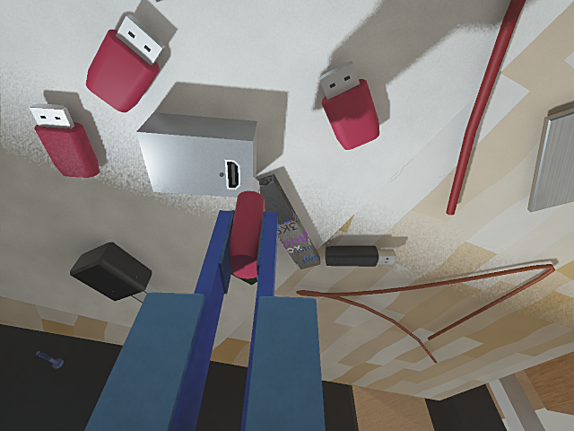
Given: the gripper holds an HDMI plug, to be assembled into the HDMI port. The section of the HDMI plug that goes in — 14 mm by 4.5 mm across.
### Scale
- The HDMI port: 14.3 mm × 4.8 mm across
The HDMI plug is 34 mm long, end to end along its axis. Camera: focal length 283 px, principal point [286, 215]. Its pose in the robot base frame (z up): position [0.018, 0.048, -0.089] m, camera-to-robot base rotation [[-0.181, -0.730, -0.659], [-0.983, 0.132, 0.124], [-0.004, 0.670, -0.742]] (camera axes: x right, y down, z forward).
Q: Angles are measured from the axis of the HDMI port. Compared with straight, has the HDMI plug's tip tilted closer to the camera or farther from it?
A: Closer to the camera.

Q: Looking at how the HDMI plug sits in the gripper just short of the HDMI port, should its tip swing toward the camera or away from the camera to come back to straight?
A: Its tip should swing 11° away from the camera.
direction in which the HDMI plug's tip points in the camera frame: [0.02, -0.80, 0.60]
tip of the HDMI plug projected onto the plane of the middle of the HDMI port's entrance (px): [257, 166]
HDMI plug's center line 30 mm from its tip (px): [245, 256]

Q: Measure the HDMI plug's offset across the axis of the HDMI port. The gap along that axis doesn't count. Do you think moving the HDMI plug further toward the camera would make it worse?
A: Yes

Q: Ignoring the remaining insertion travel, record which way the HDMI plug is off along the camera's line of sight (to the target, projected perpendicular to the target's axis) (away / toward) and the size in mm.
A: Toward, 7.7 mm

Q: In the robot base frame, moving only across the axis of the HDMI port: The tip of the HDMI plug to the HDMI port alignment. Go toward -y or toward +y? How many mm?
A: +y, 12.2 mm
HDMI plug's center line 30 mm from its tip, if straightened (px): [245, 245]

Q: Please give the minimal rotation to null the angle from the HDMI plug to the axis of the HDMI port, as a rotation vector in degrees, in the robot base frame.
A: [3, 11, 0]
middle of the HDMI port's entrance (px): [233, 175]

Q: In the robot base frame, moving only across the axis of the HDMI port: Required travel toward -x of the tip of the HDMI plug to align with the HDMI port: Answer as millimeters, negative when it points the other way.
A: 2.7
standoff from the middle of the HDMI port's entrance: 17.0 mm

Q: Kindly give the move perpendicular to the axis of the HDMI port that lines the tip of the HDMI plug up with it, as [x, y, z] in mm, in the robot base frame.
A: [-2.7, 12.2, 0.0]
